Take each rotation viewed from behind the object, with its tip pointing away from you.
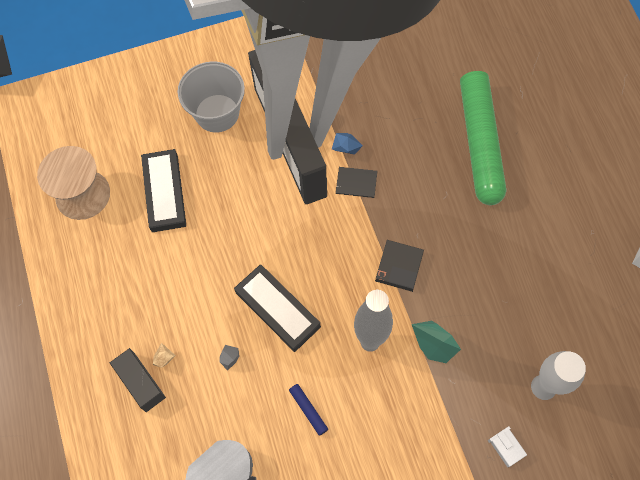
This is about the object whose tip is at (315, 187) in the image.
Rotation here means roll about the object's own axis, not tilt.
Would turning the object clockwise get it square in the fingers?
No
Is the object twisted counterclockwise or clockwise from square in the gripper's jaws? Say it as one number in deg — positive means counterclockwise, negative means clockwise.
-10
